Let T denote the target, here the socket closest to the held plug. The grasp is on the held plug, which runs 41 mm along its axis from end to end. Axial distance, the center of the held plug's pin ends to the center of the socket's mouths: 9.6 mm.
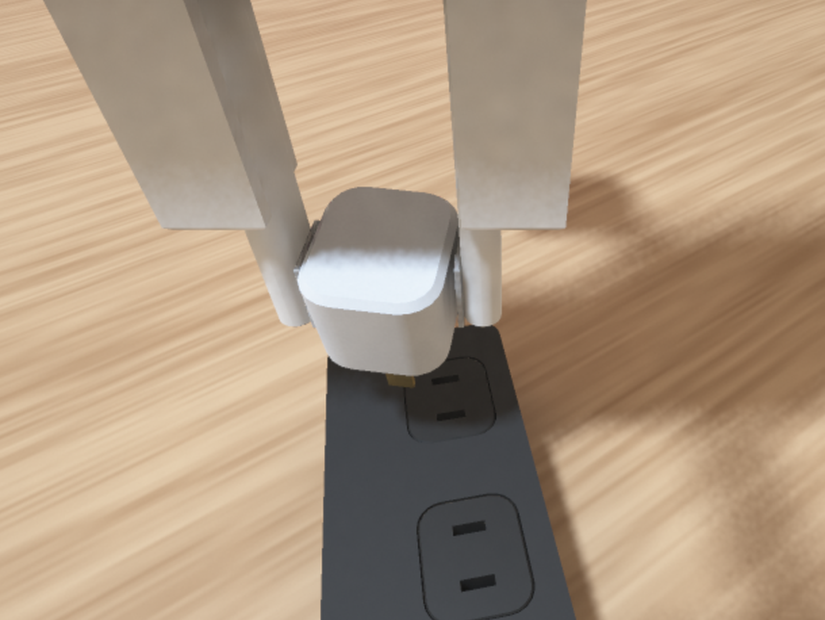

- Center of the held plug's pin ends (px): (407, 363)
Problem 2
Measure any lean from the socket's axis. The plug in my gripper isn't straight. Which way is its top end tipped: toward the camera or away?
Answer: Toward the camera.
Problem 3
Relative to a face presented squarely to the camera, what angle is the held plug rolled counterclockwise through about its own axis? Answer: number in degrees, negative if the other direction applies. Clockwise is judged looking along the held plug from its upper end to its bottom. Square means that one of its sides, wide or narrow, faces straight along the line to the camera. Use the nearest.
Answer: -22
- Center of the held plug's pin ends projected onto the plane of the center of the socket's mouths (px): (413, 389)
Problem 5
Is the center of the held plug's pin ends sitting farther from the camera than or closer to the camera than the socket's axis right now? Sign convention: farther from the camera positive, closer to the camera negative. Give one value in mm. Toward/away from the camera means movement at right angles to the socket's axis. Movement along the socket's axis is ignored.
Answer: 5.2
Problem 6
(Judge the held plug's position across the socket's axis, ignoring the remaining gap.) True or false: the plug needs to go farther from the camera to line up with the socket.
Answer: False
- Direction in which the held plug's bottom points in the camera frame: [-0.02, 0.49, 0.87]
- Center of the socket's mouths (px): (448, 397)
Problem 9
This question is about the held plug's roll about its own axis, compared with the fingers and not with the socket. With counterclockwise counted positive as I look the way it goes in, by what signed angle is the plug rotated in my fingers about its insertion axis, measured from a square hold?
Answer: -7°
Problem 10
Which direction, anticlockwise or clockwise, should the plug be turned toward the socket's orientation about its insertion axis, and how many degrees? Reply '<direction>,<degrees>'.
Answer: anticlockwise,18
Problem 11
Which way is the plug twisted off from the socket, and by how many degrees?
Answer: Clockwise, 18°
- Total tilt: 11°
